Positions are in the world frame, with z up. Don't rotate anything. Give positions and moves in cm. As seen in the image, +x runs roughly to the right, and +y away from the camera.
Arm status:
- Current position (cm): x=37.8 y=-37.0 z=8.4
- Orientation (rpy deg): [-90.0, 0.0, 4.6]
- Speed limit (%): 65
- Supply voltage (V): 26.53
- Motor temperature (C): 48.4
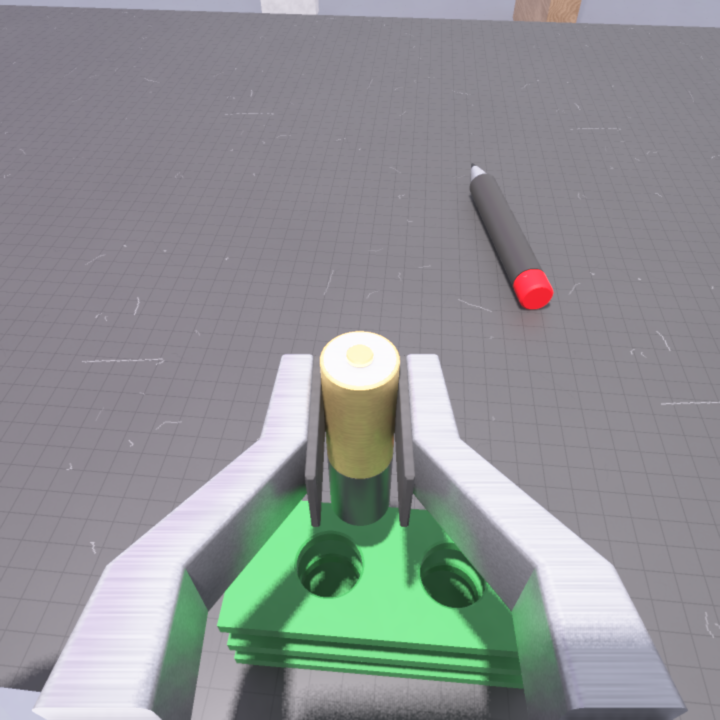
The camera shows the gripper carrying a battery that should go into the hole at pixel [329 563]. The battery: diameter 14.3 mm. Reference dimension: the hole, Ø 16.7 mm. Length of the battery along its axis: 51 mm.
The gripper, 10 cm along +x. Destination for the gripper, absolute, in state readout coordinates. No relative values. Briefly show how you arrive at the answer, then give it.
Now at x=37.8 y=-37.0 z=8.4
Move by x=10.0 y=0.0 z=0.0
x: 37.8 + 10.0 = 47.8
y: -37.0 + 0.0 = -37.0
z: 8.4 + 0.0 = 8.4
Final answer: x=47.8 y=-37.0 z=8.4
